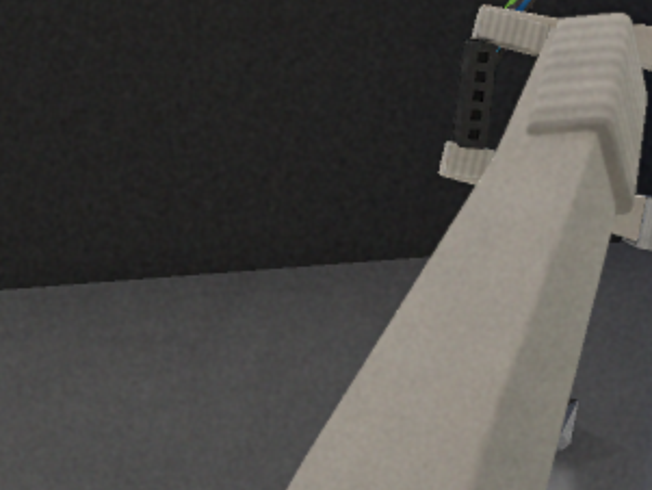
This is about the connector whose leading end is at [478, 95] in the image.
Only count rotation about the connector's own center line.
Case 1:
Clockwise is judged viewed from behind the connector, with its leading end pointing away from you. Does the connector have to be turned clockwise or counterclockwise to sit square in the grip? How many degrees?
Counterclockwise, 8°
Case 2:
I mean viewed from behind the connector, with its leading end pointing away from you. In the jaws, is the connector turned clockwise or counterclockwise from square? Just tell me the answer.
Clockwise
